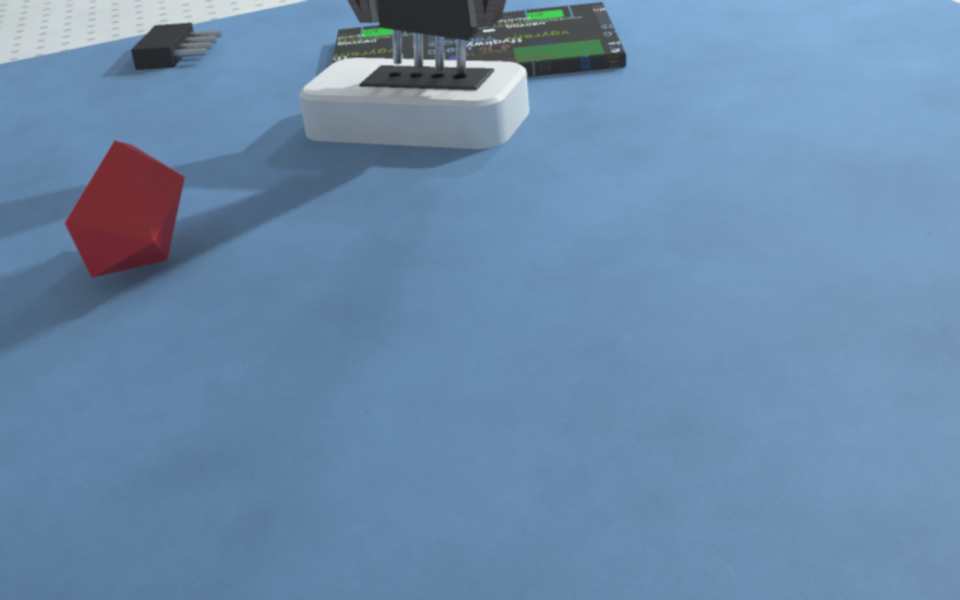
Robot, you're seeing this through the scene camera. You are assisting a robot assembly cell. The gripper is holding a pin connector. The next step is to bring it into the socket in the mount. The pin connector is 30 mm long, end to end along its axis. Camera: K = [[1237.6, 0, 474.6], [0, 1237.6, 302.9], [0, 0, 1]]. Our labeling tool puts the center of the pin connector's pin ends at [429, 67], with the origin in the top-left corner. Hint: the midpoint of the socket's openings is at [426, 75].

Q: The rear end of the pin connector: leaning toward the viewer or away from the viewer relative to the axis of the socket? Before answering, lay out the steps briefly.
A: Leading end at [429, 67]
20 mm back along its center line: [428, 11]
If it were straight, that would be at [422, 10]
The difference has a component of 0.6 px toward the viewer
At about 0.85 px/mm, that's 0.6 / 0.85 = 0.7 mm
Its rear end leans asin(0.7 / 20) = 2° that way, so its leading end points away from the viewer
Answer: Toward
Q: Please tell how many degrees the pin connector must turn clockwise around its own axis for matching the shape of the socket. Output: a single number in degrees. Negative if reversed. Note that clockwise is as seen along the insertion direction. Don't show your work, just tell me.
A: -3
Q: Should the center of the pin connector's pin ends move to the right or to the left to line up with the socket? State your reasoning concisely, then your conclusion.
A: Leading end at [429, 67], socket at [426, 75]
Gap along the axis ≈ 1.5 mm
Pushed straight in, it lands at [429, 71]
Its miss has a component of 3.6 px to the right
Scale that way ≈ 2.9 px/mm
Offset = 3.6 / 2.9 = 1.2 mm
Answer: Left
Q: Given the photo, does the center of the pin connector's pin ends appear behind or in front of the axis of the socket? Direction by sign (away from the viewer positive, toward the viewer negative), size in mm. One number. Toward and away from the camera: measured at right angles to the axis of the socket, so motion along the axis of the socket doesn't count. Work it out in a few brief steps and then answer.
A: Leading end at [429, 67], socket at [426, 75]
Gap along the axis ≈ 1.5 mm
Pushed straight in, it lands at [429, 71]
Its miss has a component of 3.3 px away from the viewer
Scale that way ≈ 0.96 px/mm
Offset = 3.3 / 0.96 = 3.4 mm
Answer: +3.4
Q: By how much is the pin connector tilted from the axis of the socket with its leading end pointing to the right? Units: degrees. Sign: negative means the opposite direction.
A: -5
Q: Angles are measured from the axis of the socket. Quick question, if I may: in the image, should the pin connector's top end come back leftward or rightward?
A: It should come back 5° leftward.
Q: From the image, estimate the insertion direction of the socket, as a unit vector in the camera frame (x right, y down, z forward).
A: [0.09, 0.86, 0.50]
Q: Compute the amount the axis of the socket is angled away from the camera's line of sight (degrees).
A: 71°
